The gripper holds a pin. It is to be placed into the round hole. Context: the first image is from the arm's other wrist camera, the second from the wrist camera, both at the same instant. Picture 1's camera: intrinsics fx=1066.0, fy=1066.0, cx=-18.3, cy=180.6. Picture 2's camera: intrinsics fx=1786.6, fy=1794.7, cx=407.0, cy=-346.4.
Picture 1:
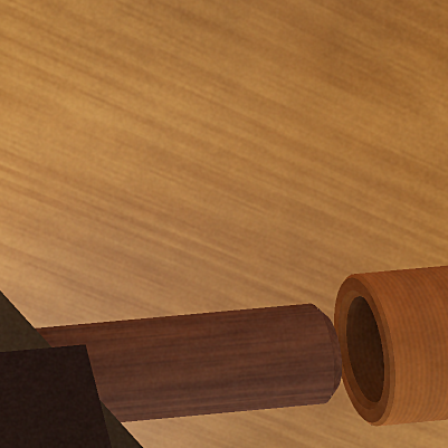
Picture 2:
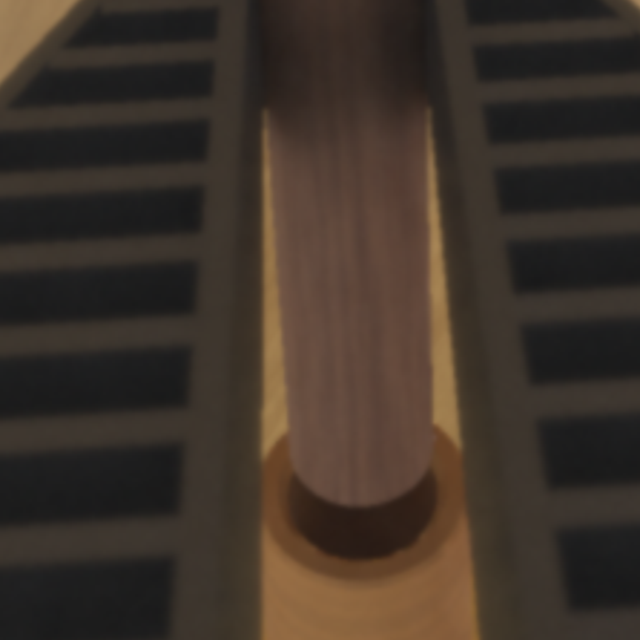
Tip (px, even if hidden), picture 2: (362, 454)
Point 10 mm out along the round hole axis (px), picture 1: (272, 357)
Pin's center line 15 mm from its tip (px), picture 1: (195, 364)
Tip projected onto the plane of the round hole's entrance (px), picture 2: (363, 487)
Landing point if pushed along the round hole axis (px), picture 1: (360, 349)
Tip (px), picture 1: (327, 352)
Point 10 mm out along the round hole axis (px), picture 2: (358, 396)
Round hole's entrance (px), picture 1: (360, 349)
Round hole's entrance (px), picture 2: (362, 486)
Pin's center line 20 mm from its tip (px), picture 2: (353, 262)
